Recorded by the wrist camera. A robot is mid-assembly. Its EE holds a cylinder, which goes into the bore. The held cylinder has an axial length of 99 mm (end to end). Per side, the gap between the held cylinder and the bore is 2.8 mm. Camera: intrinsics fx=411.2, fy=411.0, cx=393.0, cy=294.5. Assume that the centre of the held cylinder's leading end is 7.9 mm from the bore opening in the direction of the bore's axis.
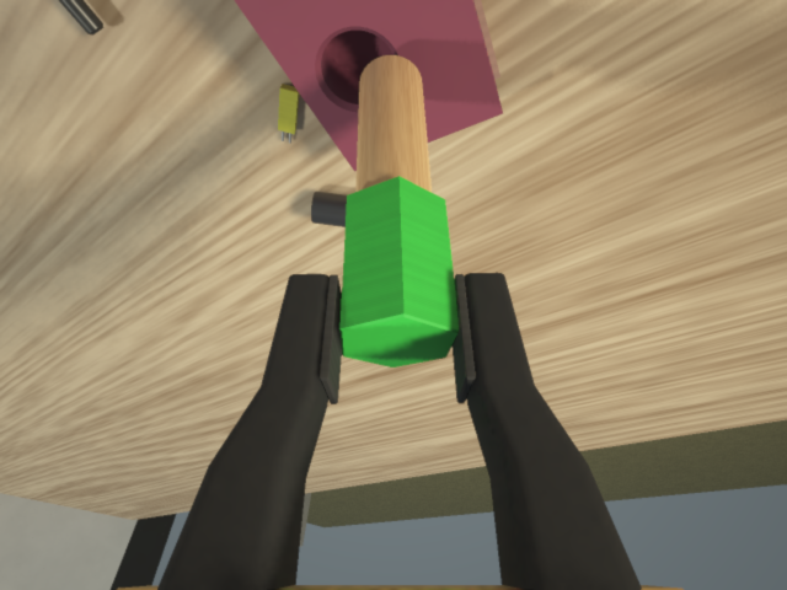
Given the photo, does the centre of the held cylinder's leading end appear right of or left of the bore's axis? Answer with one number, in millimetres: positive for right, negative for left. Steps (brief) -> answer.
Tip at (390, 83), bore at (358, 73)
Gap along the axis ≈ 7.9 mm
Pushed straight in, it lands at (390, 70)
Its miss has a component of 32.0 px right
Scale that way ≈ 2.79 px/mm
Offset = 32.0 / 2.79 = 11.5 mm
Final answer: +11.5
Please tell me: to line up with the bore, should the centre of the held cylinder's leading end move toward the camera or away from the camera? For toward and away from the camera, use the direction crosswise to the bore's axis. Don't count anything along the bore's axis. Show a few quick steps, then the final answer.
Tip at (390, 83), bore at (358, 73)
Gap along the axis ≈ 7.9 mm
Pushed straight in, it lands at (390, 70)
Its miss has a component of 5.0 px toward the camera
Scale that way ≈ 2.76 px/mm
Offset = 5.0 / 2.76 = 1.8 mm
Final answer: Away
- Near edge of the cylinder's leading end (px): (392, 57)
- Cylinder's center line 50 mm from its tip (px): (393, 188)
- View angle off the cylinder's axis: 32°
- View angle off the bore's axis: 30°
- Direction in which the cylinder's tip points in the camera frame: [-0.02, -0.86, 0.50]
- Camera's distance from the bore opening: 16.9 cm
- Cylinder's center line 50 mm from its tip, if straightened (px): (391, 183)
